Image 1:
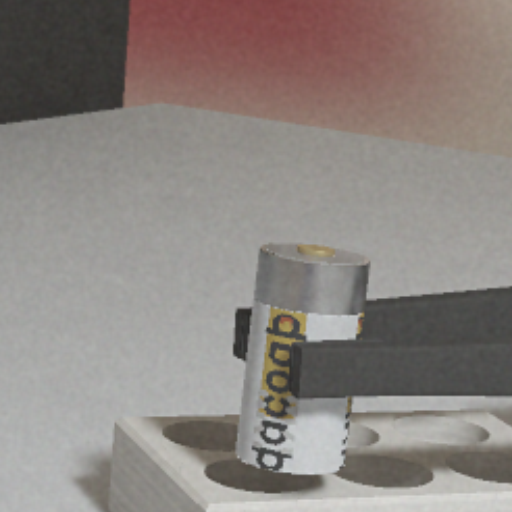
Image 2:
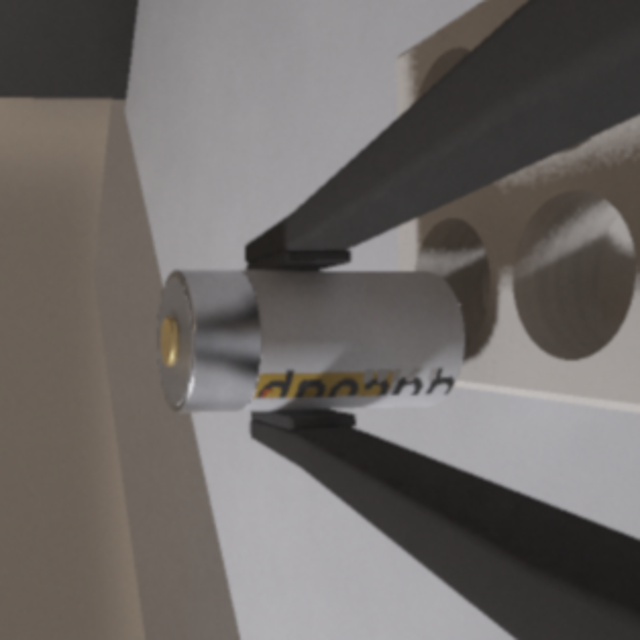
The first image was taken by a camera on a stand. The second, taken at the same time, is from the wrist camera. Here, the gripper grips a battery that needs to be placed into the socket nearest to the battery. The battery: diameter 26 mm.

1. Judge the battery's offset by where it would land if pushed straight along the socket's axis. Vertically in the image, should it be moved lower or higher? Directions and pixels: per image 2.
Higher
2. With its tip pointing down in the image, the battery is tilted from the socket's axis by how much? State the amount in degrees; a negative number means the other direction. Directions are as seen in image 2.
+1.1
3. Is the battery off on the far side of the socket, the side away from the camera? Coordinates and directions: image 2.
No
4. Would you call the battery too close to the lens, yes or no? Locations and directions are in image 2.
Yes
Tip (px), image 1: (289, 459)
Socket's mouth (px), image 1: (258, 475)
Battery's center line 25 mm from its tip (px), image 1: (302, 357)
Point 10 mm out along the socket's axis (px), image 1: (262, 436)
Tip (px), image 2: (424, 338)
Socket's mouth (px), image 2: (448, 285)
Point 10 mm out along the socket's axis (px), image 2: (401, 286)
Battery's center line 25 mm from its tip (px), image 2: (302, 340)
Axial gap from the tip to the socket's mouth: 7 mm
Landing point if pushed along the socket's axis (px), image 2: (458, 337)
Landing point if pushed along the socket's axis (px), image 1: (287, 488)
